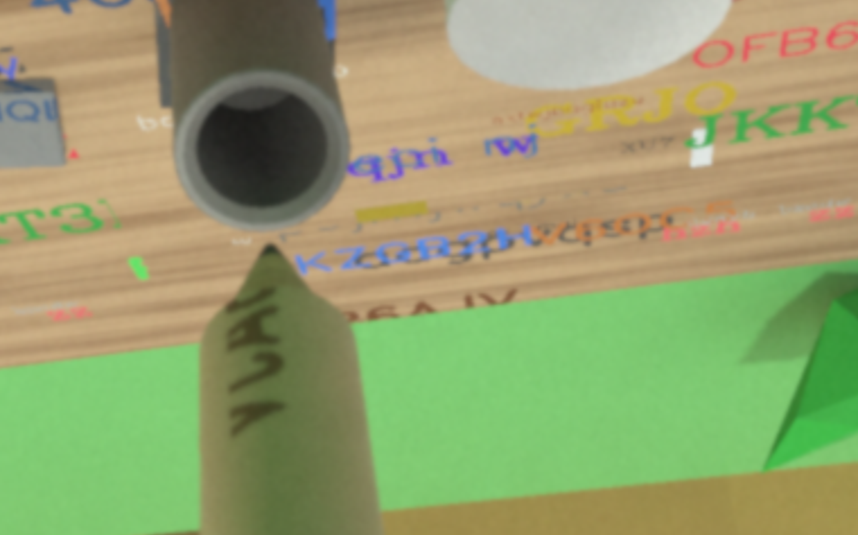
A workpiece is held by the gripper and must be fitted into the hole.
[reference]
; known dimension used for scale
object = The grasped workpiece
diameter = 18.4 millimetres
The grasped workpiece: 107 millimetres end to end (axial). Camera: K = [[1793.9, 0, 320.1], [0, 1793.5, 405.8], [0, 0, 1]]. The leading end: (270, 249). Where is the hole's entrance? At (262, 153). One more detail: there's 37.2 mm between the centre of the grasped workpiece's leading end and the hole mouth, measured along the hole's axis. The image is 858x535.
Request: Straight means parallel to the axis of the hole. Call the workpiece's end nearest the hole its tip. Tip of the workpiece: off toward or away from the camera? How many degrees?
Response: Toward, 2°

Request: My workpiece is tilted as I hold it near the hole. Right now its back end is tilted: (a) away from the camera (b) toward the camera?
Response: a

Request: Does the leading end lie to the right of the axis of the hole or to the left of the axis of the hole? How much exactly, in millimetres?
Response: 0.6 mm left

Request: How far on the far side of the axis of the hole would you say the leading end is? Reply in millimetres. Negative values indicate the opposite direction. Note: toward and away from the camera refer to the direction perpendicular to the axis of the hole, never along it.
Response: -3.8

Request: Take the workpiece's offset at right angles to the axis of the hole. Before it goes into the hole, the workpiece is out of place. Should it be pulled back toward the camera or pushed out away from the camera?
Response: Pushed out

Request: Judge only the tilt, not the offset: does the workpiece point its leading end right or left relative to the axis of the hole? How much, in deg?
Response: 1 degree right
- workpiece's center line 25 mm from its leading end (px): (278, 356)
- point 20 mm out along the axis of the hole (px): (270, 214)
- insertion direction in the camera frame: [-0.08, -0.54, 0.84]
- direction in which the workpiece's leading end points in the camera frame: [-0.06, -0.57, 0.82]
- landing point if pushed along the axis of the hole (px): (255, 130)
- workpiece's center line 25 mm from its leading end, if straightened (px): (282, 349)
